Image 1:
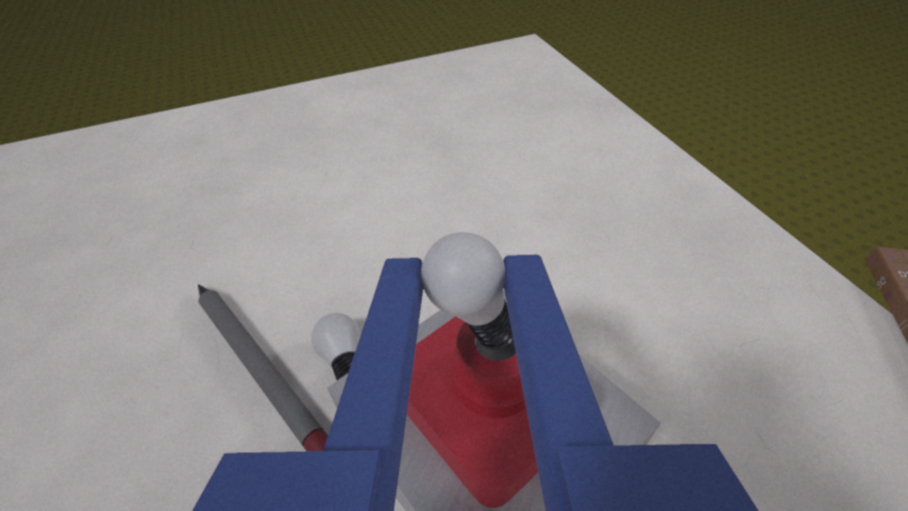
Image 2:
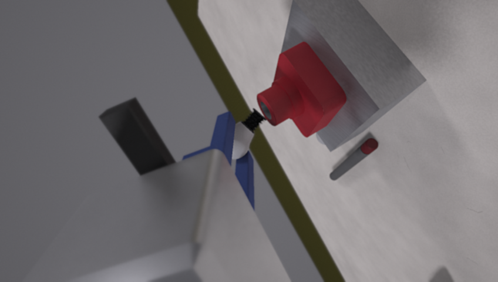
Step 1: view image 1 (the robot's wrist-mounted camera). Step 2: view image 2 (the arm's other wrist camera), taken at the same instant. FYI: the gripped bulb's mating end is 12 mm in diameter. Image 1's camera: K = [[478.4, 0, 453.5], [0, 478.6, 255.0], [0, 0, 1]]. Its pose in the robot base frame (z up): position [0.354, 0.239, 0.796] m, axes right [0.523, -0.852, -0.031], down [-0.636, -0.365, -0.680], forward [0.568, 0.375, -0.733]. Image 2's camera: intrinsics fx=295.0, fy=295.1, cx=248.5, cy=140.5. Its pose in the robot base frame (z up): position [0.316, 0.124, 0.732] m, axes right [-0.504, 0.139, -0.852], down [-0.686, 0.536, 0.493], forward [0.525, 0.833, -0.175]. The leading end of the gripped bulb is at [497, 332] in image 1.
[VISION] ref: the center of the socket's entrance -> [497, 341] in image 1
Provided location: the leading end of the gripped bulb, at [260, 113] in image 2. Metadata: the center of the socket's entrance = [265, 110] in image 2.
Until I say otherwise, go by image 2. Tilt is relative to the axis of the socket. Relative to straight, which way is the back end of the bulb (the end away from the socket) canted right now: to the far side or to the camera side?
Far side
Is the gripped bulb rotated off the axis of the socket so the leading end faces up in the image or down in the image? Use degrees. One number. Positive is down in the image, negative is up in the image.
-18
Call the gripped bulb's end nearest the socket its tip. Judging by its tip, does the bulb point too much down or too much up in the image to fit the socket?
up
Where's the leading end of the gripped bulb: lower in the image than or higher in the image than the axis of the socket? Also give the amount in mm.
0 mm
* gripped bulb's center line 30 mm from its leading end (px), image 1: [455, 260]
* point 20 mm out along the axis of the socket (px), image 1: [500, 297]
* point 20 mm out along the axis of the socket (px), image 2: [238, 125]
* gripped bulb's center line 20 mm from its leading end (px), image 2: [238, 137]
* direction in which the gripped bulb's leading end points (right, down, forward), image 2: [0.67, -0.74, -0.05]
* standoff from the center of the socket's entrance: 4 mm
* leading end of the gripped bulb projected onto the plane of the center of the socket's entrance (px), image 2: [265, 110]
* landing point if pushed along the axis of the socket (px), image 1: [497, 340]
